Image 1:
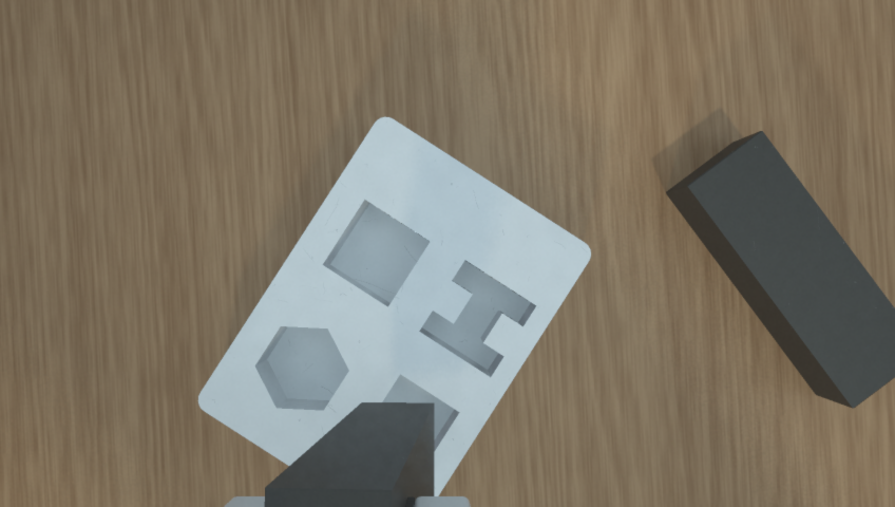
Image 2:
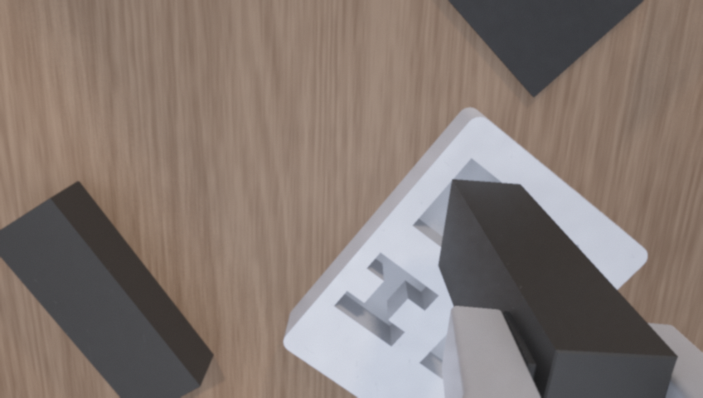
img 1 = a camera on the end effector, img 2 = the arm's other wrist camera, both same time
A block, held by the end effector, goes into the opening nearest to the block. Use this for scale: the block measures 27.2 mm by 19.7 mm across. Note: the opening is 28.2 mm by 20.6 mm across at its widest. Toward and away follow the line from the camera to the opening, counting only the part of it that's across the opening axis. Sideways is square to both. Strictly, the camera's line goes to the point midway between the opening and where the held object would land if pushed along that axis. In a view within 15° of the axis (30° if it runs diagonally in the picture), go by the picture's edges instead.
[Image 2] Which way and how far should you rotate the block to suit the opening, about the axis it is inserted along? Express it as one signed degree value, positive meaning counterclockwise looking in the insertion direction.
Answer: -32.8°

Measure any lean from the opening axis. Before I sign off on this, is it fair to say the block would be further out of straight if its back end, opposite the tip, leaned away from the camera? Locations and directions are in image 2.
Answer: Yes

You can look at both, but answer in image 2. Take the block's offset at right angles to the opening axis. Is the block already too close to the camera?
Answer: Yes

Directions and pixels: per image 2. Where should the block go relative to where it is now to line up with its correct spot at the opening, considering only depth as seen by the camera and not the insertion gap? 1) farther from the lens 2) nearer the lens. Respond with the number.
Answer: 1

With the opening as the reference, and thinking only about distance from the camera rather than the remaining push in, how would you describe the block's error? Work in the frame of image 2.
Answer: Closer to the camera than the target

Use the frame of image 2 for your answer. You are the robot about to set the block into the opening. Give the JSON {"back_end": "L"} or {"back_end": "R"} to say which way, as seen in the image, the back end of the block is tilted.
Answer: {"back_end": "R"}

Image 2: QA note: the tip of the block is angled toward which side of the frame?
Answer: Left

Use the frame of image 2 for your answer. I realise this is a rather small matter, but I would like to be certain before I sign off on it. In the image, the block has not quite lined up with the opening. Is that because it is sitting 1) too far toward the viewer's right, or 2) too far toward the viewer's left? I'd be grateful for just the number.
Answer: 1

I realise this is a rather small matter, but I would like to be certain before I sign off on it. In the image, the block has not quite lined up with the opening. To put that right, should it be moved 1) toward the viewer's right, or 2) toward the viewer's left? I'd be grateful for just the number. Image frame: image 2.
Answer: 2
